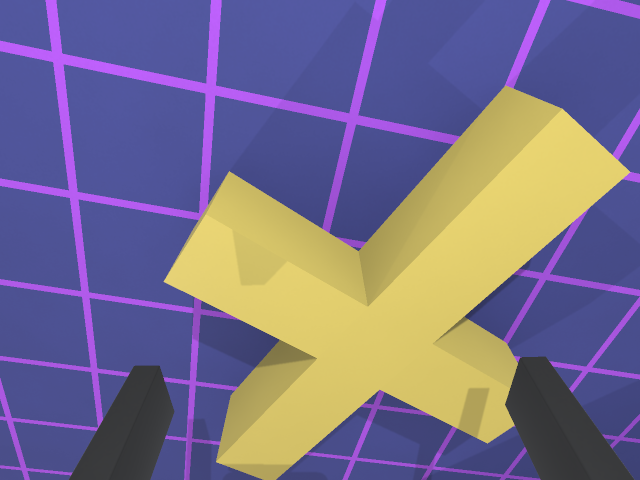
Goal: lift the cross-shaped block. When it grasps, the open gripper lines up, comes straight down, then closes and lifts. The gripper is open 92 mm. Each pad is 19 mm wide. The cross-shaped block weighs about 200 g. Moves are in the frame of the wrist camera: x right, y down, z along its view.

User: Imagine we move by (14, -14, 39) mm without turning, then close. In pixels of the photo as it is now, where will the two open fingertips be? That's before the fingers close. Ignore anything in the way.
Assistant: (245, 312) and (497, 306)

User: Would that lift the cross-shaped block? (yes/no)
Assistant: yes

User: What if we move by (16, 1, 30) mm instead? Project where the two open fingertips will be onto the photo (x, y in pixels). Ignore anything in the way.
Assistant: (249, 359) and (517, 353)

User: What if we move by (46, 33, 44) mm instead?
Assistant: (332, 432) and (577, 427)

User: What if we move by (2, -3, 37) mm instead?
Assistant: (211, 343) and (467, 337)

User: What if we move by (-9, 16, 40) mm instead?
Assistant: (183, 392) and (434, 386)

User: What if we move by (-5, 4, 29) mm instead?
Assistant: (186, 371) and (457, 365)

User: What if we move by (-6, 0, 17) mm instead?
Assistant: (168, 369) and (465, 362)

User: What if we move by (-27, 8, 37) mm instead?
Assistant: (132, 373) and (387, 367)

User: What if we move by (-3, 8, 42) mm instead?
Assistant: (203, 369) and (450, 364)
